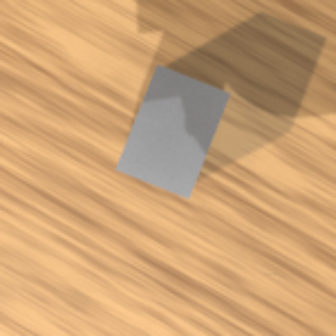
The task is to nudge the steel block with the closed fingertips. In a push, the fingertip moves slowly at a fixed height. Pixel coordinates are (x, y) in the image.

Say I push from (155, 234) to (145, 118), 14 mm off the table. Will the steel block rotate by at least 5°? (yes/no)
yes

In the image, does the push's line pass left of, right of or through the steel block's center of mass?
Left of it

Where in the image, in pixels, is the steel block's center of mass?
(172, 130)

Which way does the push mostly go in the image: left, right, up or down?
up
